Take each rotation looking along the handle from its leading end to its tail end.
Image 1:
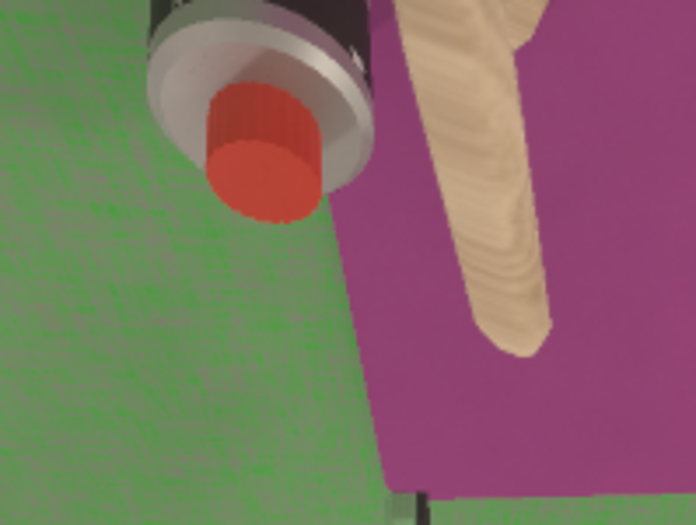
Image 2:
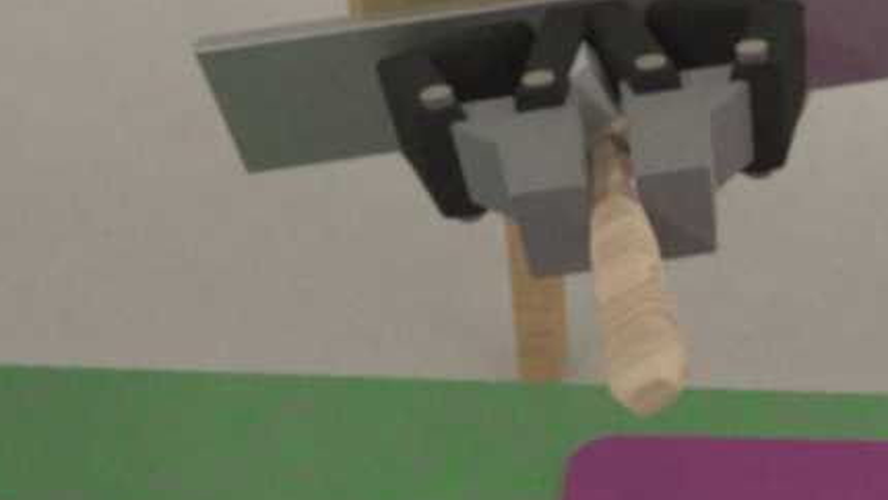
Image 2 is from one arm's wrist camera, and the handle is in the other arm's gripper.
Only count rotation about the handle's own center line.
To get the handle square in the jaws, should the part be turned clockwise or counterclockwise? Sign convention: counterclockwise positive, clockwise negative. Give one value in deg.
-22
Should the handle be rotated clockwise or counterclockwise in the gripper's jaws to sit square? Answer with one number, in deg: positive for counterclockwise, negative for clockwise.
-22
